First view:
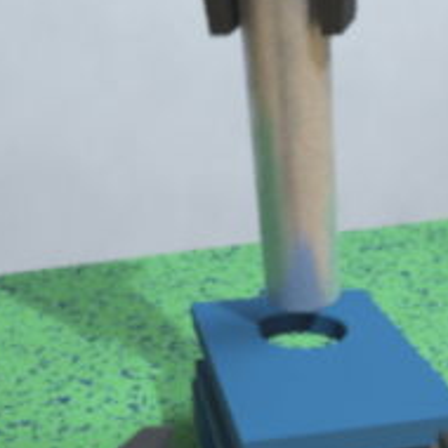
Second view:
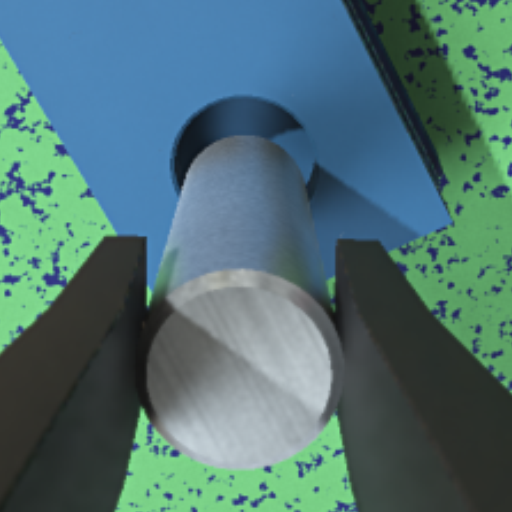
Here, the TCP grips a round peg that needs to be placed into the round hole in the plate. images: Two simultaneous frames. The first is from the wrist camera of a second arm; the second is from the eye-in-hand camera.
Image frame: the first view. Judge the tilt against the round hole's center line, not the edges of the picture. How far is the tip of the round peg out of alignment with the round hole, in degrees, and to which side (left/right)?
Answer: 4 degrees, right
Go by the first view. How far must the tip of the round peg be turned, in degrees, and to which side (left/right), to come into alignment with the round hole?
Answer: 4 degrees, left
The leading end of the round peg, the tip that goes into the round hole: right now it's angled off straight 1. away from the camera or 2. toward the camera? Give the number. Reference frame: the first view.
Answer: 1
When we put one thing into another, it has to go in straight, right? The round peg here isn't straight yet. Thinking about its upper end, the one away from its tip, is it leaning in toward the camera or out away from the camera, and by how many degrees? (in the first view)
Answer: In toward the camera, 9 degrees.
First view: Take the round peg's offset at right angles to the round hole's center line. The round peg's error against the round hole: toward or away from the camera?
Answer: Away
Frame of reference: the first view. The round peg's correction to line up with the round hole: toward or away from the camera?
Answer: Toward
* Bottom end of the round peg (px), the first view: [302, 296]
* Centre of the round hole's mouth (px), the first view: [302, 328]
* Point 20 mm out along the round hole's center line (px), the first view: [303, 260]
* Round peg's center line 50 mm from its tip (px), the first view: [291, 116]
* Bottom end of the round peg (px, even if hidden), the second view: [244, 194]
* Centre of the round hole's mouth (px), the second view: [244, 167]
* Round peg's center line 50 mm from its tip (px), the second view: [242, 274]
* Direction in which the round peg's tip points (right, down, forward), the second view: [0.01, -0.18, 0.98]
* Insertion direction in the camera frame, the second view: [0.04, -0.33, 0.94]
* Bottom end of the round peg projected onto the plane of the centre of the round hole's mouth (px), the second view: [246, 175]
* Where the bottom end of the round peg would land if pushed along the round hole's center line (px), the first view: [302, 325]
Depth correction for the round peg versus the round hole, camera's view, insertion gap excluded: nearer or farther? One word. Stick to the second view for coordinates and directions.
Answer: nearer
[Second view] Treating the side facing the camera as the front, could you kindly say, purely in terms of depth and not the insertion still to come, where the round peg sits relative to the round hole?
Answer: Behind it
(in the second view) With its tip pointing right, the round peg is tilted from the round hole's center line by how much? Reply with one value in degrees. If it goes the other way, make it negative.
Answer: -1
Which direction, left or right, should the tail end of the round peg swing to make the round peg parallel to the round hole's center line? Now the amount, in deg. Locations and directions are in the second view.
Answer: Left, 1°
